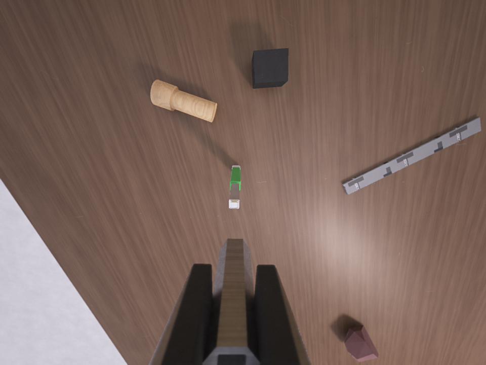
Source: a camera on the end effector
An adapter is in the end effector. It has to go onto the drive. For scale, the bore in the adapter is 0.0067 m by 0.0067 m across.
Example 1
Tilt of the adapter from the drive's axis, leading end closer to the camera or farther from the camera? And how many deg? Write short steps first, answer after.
If it were straight, the adapter would be seen about 40° from end-on
It's seen about 39° from end-on
Its back end leans 40 - 39 = 1° closer to the camera, so its leading end points farther from the camera
So: Farther, 1°

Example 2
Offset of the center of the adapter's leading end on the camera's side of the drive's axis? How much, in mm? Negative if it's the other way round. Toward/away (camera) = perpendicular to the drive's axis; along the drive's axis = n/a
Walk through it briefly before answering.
Leading end at (234,249), drive at (234,205)
Gap along the axis ≈ 33.2 mm
Pushed straight on, it lands at (236,213)
Its miss has a component of 8.2 px farther from the camera
Scale that way ≈ 1.43 px/mm
Offset = 8.2 / 1.43 = 5.7 mm
So: -5.7

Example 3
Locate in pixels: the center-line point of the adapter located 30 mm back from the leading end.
(232,320)

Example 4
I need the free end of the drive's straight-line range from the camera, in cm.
10.8 cm

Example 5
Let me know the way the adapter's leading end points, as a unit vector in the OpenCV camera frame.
[-0.02, -0.30, 0.95]

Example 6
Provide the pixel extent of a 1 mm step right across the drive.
1.6

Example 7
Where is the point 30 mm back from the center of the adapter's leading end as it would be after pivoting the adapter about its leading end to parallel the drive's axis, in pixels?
(232,322)
